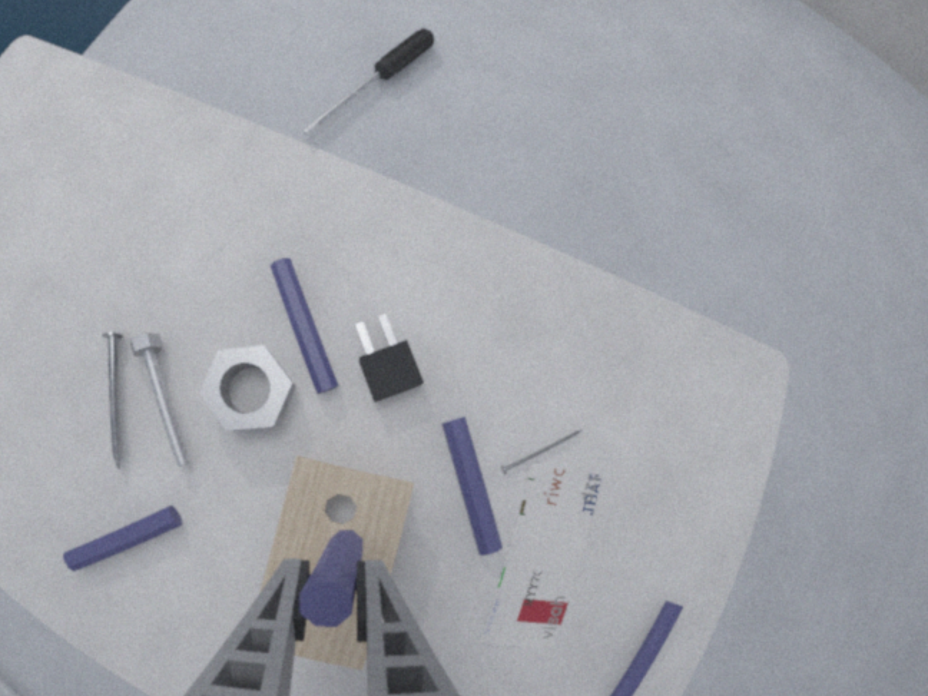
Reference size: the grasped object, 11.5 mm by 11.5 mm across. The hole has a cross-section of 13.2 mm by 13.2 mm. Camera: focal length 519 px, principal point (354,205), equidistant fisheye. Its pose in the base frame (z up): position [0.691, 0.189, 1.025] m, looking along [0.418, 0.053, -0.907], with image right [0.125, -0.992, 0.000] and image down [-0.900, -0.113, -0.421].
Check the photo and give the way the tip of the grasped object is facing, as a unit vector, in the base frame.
[0.00, -0.05, -1.00]
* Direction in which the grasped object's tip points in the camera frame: [0.05, 0.43, 0.90]
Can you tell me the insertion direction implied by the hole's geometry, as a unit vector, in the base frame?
[0.00, 0.00, -1.00]
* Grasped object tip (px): (346,545)
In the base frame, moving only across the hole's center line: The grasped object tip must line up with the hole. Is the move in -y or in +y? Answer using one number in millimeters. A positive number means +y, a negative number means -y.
+4.0
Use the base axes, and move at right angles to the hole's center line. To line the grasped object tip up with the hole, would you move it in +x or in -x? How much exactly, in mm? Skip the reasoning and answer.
+x, 6.6 mm
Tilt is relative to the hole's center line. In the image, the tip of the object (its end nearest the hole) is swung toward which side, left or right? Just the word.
right
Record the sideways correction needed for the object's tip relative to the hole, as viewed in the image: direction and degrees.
Left, 3°
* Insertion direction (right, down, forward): [0.00, 0.42, 0.91]
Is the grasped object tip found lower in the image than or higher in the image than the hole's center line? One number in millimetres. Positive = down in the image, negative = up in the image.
+7.1
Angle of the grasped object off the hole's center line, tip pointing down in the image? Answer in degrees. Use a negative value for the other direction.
+1
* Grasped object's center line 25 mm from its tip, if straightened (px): (345,561)
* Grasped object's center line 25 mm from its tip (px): (341,560)
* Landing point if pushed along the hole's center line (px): (347,524)
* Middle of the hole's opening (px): (340,509)
